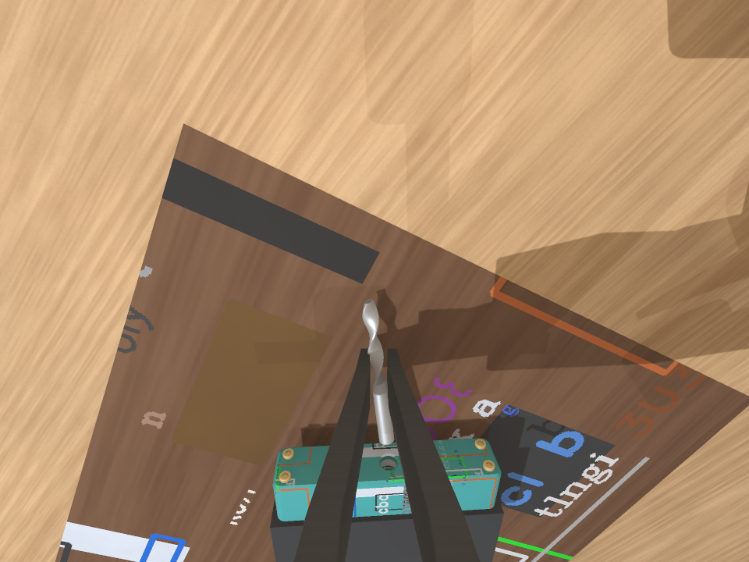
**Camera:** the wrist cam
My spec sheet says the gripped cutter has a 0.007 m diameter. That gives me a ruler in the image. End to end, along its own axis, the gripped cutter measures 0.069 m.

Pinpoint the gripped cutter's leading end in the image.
(386, 441)
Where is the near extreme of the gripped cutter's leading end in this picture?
(386, 444)
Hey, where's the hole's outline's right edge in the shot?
(397, 462)
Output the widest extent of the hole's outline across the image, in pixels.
17 px
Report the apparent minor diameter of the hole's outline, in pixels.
14 px
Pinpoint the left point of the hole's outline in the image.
(380, 461)
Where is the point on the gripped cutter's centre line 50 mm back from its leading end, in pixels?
(373, 342)
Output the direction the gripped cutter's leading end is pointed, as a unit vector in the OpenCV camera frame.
[0.12, 0.96, 0.25]
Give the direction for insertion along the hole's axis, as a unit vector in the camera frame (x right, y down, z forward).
[-0.01, 0.90, 0.44]
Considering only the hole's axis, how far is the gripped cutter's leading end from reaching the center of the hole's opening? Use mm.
12 mm
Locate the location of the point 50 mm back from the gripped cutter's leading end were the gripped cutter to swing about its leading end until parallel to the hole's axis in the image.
(389, 353)
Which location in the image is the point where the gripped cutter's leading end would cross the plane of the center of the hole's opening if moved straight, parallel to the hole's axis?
(386, 459)
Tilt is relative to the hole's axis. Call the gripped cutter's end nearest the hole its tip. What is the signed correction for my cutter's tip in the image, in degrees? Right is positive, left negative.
-8°
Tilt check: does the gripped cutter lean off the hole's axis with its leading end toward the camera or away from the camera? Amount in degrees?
Toward, 11°
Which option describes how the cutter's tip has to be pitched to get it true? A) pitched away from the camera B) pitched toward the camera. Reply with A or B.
A
